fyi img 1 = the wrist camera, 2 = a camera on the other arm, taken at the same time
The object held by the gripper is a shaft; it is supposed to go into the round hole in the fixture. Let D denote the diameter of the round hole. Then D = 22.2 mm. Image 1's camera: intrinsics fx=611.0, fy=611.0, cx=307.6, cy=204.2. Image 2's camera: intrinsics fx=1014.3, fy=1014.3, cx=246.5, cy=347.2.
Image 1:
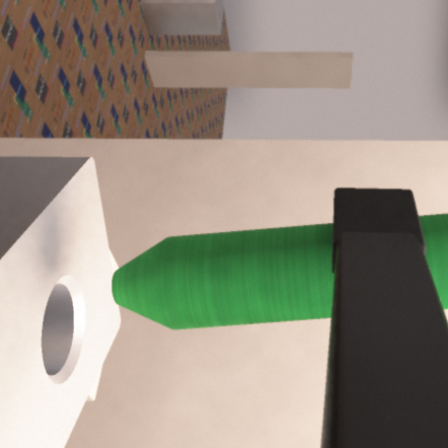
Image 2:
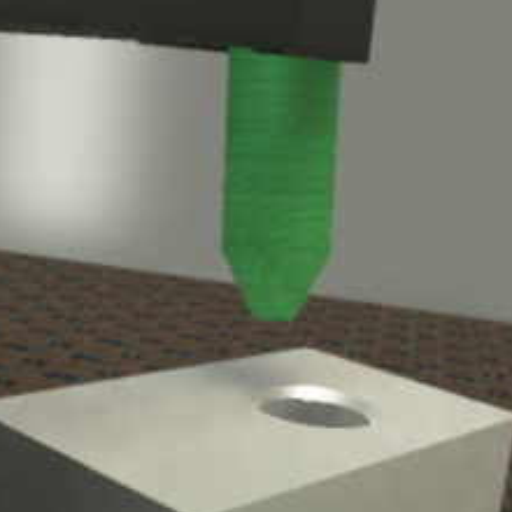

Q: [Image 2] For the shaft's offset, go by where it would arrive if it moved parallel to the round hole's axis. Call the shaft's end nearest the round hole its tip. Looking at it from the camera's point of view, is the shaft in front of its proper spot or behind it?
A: behind
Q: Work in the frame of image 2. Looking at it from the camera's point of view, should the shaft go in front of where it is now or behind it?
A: front
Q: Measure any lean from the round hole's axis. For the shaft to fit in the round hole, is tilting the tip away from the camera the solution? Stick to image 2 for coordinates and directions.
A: Yes
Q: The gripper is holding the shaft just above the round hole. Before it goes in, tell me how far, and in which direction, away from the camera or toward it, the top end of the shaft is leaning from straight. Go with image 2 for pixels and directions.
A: 4 degrees, away from the camera
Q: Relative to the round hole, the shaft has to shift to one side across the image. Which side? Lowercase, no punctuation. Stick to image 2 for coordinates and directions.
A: right
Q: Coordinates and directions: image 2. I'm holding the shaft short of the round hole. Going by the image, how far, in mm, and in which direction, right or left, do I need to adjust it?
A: 11 mm, right
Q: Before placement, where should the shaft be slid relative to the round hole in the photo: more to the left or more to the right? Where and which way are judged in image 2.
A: It should be slid more to the right.
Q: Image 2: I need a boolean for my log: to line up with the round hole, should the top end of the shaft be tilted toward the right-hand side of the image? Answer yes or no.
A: yes
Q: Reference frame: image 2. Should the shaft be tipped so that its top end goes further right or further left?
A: right
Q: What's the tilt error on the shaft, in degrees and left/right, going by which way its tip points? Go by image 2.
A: 4° right
